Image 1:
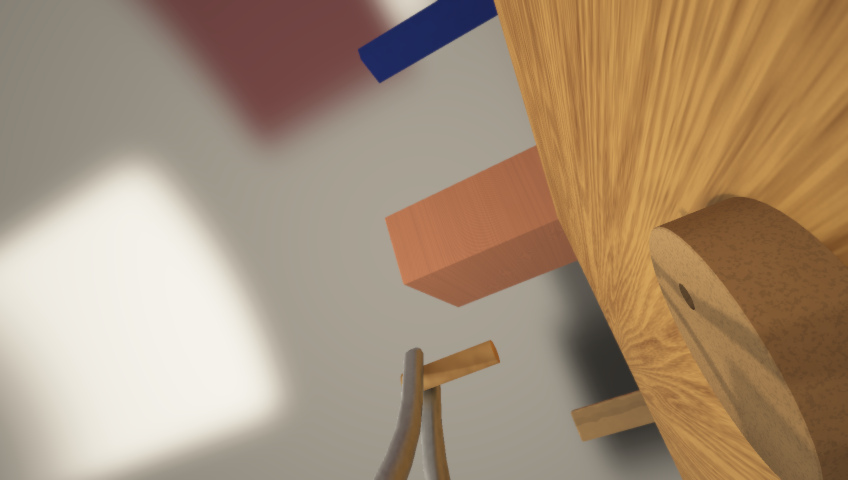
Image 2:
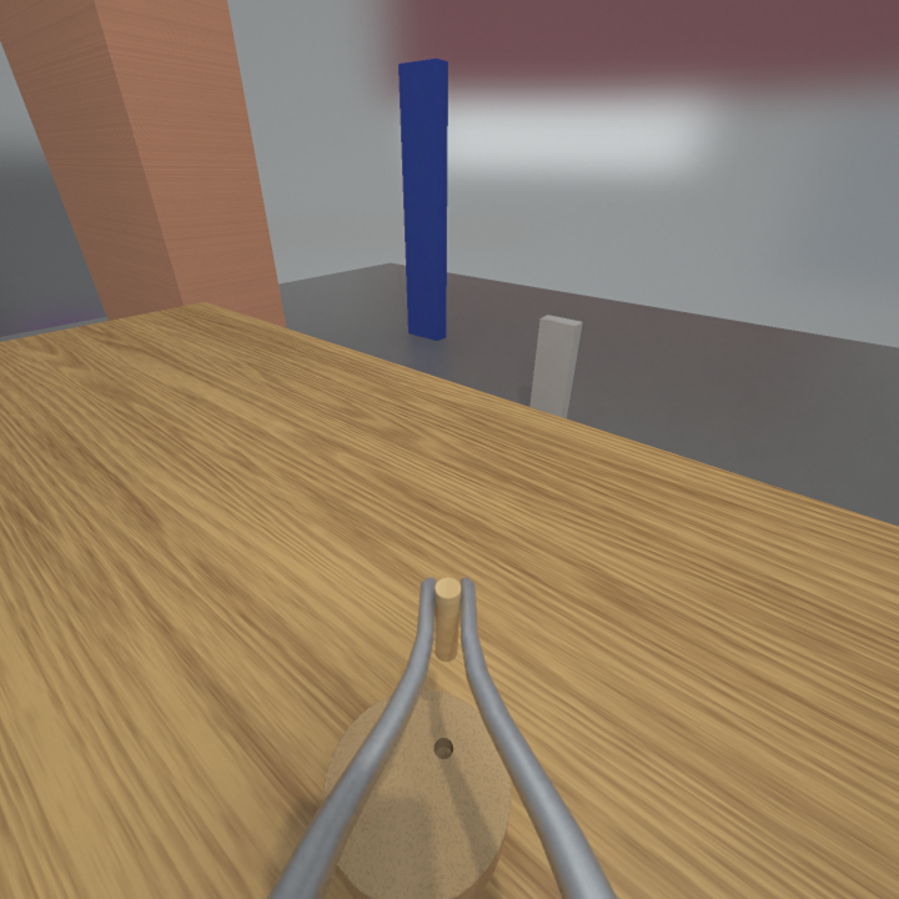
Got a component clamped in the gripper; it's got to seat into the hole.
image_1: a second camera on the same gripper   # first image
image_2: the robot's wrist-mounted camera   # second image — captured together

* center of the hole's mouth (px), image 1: (686, 296)
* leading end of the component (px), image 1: (494, 351)
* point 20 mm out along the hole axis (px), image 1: (606, 324)
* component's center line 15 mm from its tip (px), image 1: (448, 368)
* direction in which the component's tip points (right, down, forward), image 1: [0.89, -0.41, -0.22]
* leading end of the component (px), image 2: (446, 651)
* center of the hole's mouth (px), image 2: (443, 748)
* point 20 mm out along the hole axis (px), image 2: (443, 718)
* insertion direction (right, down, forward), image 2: [-0.01, 0.85, 0.53]
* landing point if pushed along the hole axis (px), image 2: (445, 737)
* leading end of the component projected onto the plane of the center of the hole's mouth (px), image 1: (678, 286)

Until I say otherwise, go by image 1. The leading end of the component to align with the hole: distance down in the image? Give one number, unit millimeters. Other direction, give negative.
3.0

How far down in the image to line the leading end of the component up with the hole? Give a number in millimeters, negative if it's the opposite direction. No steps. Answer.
3.0

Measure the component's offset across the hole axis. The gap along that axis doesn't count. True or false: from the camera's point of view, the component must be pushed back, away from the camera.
False

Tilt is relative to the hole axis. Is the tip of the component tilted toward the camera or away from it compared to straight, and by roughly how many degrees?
Away from the camera, 2°

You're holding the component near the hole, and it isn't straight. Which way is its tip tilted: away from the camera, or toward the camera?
away
